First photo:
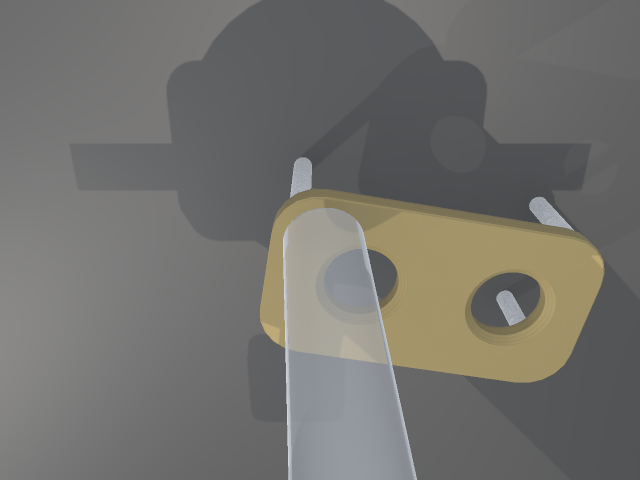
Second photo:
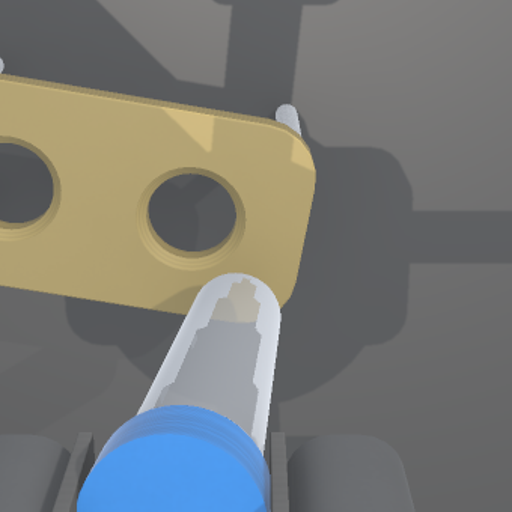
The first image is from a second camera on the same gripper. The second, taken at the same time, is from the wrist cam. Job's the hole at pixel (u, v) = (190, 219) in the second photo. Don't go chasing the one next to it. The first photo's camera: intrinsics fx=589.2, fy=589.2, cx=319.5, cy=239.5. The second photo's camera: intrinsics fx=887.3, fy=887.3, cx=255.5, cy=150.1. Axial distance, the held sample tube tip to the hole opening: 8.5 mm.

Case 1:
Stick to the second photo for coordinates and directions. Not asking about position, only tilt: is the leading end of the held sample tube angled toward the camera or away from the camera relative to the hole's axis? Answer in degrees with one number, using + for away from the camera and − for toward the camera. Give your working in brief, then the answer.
If it were straight, the held sample tube would be seen about 26° from end-on
It's seen about 17° from end-on
Its rear end leans 26 - 17 = 9° toward the camera, so its leading end points away from the camera
=> 9
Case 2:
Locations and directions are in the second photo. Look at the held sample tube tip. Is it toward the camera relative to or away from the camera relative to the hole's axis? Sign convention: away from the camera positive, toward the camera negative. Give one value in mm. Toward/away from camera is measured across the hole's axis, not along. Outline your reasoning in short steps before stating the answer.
The second photo: leading end at (236,315), hole at (190,219)
The first photo: leading end at (323,239), hole at (361,286)
Let g be the gap along the axis, d the offset away from the second photo's camera, and s the offset to the right in the second photo
s ≈ 11.0 mm
In the second photo it looks 16.3 mm out along the axis: 0.35 g + 0.93 d - 0.08 s = 16.3
In the first photo it looks -10.8 mm out along the axis: 0.51 g - 0.83 d - 0.22 s = -10.8
Solving: g = 8.5 mm, d = 15.3 mm
=> 15.3
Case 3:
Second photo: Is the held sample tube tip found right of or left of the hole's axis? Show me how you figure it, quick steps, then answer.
Leading end at (236,315), hole at (190,219)
Gap along the axis ≈ 8.5 mm
Pushed straight in, it lands at (237,296)
Its miss has a component of 55.3 px right
Scale that way ≈ 5.01 px/mm
Offset = 55.3 / 5.01 = 11.0 mm
=> right
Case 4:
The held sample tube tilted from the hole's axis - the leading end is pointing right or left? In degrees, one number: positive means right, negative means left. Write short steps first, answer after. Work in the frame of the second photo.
Leading end at (236,315)
50 mm back along its center line: (204,418)
If it were straight, that would be at (229,478)
The difference has a component of 31.1 px left
At about 7.25 px/mm, that's 31.1 / 7.25 = 4.3 mm
Its rear end leans asin(4.3 / 50) = 5° that way, so its leading end points right
=> 5
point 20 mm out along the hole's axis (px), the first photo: (367,335)
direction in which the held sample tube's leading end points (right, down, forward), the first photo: [-0.07, -0.59, 0.81]
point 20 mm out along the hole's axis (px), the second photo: (182,259)
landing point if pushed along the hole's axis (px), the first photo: (323,222)
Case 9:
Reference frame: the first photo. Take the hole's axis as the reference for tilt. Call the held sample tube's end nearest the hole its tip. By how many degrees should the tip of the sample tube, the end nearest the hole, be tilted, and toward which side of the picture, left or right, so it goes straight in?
3° to the right
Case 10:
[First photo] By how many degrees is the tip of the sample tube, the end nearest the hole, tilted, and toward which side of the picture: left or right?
3° to the left
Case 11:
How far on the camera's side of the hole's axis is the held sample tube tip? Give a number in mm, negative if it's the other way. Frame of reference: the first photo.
17.1
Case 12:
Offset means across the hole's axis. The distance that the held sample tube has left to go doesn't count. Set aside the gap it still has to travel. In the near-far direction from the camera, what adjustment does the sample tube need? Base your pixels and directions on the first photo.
Move it farther from the camera.
